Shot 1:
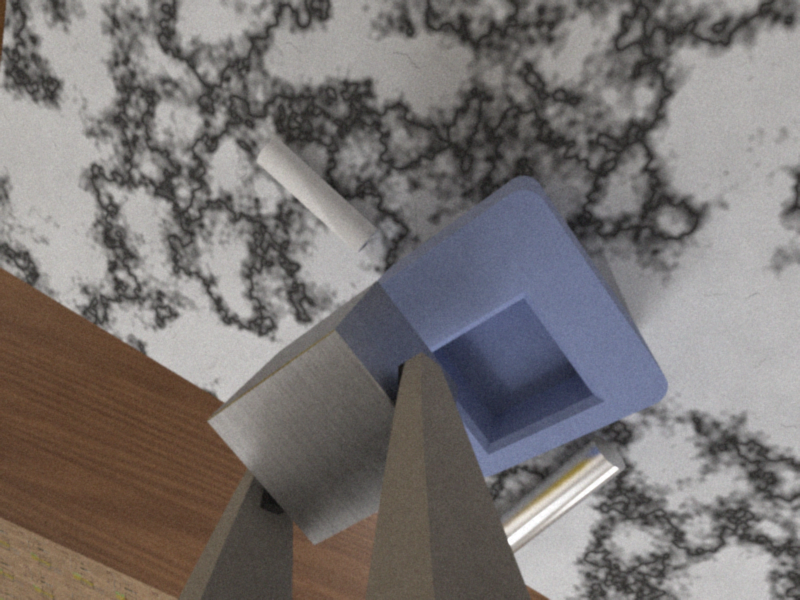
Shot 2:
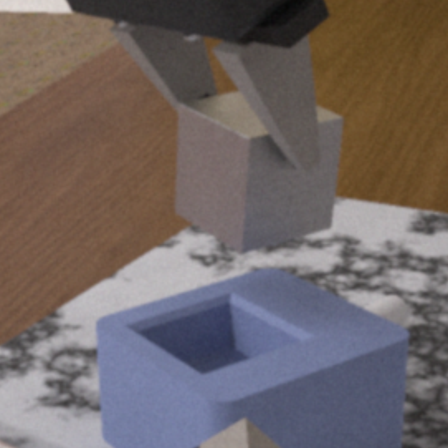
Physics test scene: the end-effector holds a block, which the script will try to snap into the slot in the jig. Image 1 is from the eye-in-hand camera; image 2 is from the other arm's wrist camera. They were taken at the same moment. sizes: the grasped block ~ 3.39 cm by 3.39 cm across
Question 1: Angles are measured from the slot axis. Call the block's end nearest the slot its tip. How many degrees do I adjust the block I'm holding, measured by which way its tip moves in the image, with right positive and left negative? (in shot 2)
3°
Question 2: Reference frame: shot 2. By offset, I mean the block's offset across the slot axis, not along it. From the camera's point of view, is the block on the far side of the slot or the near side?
The far side
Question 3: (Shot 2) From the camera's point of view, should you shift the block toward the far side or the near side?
The near side
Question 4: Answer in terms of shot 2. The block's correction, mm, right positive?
-10 mm
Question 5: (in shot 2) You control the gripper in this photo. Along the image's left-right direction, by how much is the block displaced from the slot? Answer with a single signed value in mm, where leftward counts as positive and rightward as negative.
-10 mm
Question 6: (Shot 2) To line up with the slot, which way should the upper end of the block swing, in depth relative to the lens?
Away from the lens
